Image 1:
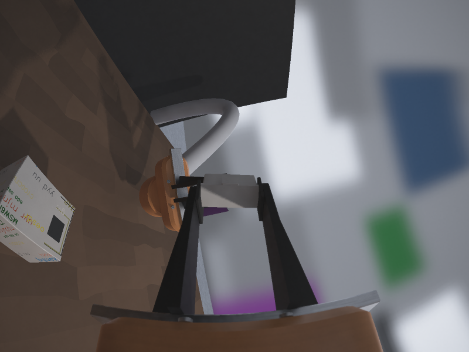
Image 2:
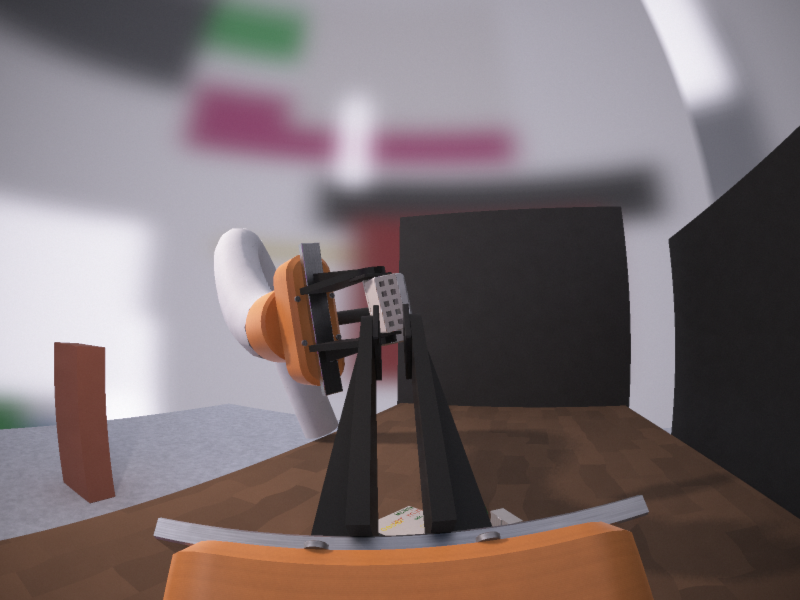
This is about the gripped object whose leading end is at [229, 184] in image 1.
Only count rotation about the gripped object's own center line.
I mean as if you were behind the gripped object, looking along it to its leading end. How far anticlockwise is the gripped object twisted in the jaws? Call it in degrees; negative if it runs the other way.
-4
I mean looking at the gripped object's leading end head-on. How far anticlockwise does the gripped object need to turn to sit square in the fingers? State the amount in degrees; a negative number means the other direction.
-4
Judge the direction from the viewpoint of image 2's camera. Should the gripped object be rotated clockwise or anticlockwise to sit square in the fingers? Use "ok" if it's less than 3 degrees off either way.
clockwise
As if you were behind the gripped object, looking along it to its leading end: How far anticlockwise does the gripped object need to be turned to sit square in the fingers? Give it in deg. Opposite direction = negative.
4
